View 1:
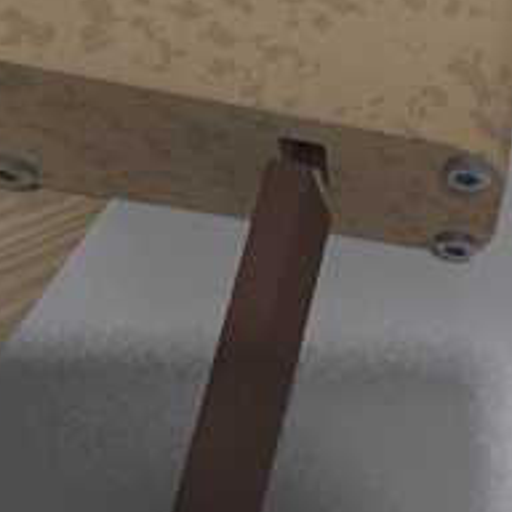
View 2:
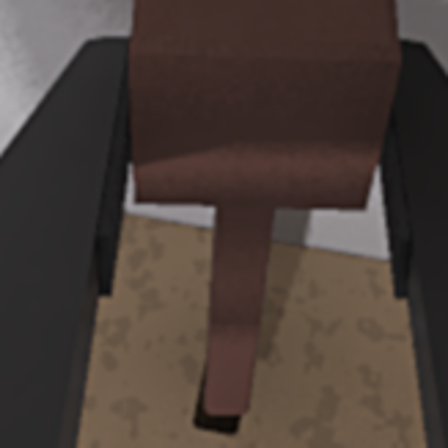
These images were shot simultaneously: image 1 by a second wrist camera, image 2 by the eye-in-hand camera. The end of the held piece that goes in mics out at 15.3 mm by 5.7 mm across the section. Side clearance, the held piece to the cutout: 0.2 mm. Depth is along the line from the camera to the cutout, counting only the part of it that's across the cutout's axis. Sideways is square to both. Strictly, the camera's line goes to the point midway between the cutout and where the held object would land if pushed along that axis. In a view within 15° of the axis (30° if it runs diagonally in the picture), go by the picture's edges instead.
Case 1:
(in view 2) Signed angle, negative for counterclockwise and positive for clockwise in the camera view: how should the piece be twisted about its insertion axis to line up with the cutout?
10°
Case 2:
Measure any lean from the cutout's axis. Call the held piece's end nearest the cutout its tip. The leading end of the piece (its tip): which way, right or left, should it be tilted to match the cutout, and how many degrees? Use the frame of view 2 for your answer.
Right, 2°
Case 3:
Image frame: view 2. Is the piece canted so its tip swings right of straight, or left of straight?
Left
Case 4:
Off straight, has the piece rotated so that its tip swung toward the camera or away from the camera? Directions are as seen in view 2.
Away from the camera
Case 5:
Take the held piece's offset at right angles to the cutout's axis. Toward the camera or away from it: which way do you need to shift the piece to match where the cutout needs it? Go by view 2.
Toward
